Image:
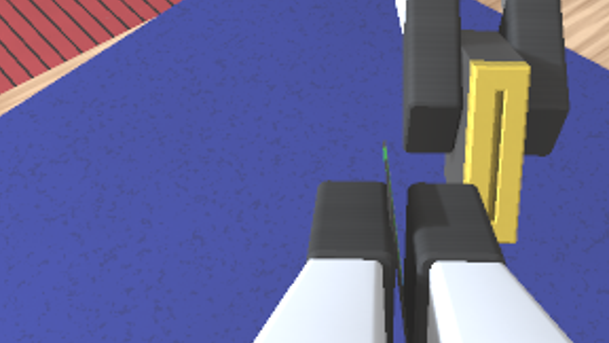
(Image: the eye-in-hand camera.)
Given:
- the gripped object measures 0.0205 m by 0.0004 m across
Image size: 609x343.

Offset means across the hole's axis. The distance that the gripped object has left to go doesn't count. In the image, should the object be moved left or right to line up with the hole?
Right

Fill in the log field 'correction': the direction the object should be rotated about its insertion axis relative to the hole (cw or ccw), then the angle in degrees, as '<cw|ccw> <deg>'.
cw 9

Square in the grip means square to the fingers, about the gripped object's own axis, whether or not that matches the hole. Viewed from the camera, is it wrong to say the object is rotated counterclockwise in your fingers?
No

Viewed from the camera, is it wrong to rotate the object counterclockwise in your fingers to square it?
Yes

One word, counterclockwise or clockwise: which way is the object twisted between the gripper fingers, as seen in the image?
counterclockwise
